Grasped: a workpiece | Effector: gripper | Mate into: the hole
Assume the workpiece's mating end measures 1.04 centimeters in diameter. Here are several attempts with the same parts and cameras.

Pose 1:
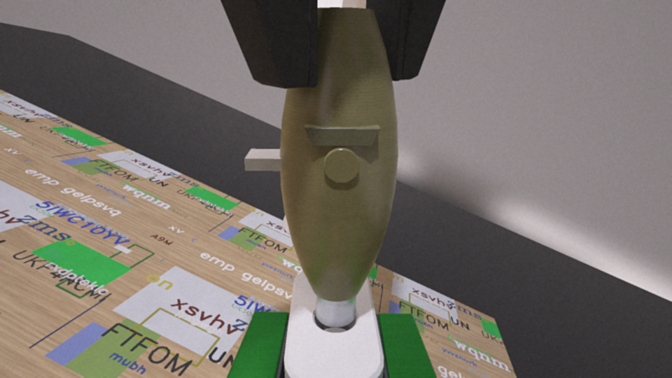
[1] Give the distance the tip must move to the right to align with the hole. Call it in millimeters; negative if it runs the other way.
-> 0.0

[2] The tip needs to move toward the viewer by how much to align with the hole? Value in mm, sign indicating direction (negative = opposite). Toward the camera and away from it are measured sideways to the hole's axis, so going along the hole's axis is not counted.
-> 0.0

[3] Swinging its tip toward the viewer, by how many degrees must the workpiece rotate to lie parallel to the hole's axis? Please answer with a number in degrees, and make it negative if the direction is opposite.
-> 0

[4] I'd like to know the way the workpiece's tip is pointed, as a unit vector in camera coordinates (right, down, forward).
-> [-0.02, 0.93, 0.37]

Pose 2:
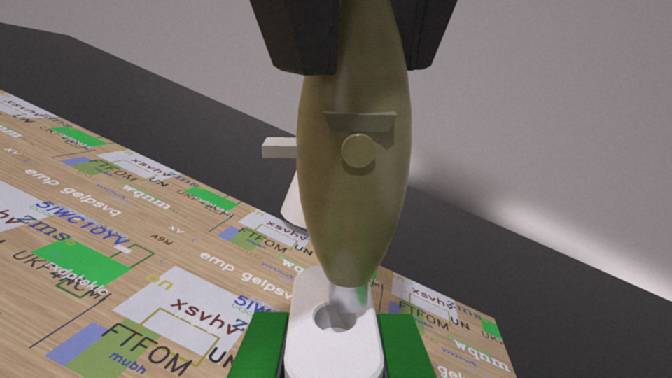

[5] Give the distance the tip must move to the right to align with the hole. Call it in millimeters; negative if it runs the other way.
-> -3.2

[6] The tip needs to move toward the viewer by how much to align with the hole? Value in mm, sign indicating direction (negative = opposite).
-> +2.8

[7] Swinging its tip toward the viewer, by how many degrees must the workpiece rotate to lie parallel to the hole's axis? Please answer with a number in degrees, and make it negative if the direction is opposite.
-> 0

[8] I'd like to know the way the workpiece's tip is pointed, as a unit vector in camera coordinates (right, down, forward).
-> [-0.02, 0.93, 0.37]

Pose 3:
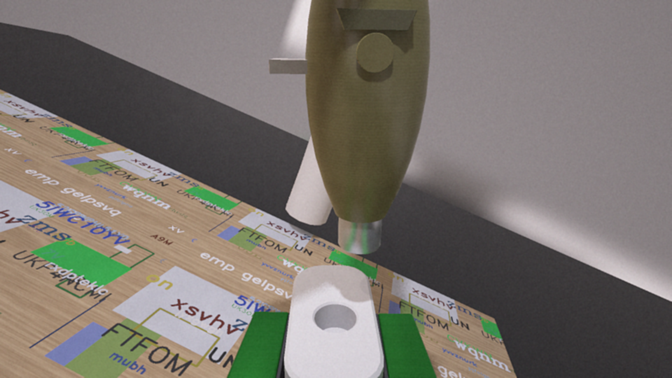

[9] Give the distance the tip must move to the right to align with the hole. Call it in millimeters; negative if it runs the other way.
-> -5.4

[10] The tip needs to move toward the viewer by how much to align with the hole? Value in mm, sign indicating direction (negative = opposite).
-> +2.8

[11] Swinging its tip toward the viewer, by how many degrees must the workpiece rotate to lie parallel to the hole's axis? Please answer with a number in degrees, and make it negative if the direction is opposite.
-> -1

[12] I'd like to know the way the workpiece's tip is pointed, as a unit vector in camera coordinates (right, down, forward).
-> [-0.01, 0.94, 0.35]

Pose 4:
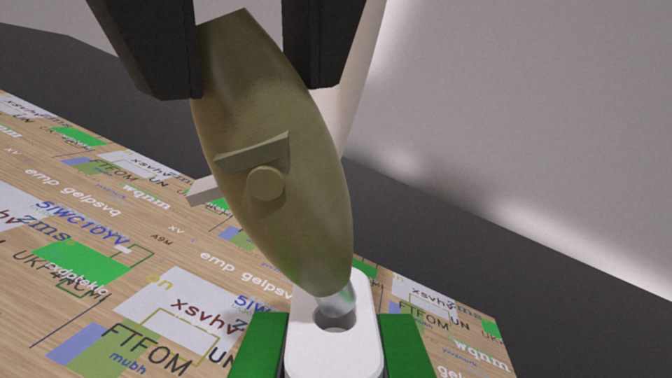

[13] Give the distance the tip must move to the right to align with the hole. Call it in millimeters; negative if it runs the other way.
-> -0.6

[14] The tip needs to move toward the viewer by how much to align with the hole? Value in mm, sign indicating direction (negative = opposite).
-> +2.0

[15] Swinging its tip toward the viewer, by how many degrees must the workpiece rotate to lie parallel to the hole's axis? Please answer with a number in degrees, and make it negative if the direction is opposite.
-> +9

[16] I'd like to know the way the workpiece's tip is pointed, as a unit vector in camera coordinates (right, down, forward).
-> [0.31, 0.83, 0.47]

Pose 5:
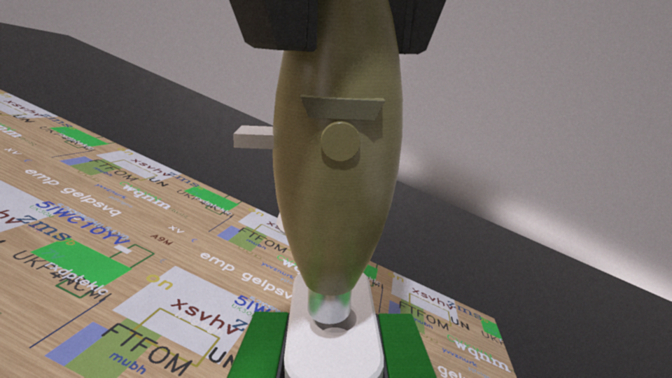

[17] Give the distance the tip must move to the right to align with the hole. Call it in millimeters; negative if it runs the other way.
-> +1.7

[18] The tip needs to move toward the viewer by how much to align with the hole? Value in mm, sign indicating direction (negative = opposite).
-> -5.5

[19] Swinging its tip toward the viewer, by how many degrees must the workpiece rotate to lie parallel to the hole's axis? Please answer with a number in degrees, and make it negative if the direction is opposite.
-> 0

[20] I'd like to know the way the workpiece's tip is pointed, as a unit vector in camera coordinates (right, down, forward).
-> [-0.05, 0.93, 0.36]
